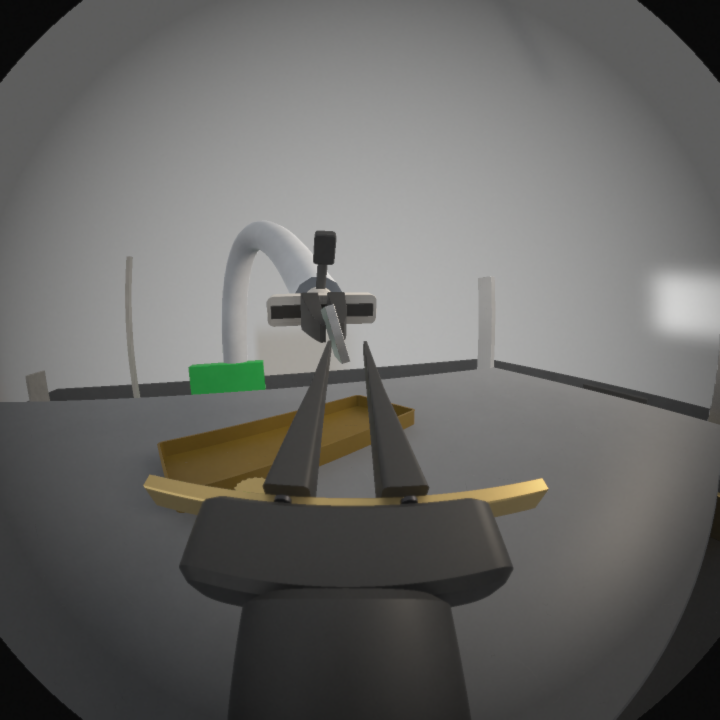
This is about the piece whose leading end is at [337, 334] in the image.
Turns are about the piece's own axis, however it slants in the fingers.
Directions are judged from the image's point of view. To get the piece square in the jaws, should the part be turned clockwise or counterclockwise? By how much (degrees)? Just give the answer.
Clockwise, 15.0°
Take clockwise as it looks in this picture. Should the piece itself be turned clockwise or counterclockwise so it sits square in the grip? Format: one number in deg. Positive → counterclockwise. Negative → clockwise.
-15.0
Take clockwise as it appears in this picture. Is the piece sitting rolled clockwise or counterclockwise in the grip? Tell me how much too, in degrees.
Counterclockwise, 15.0°
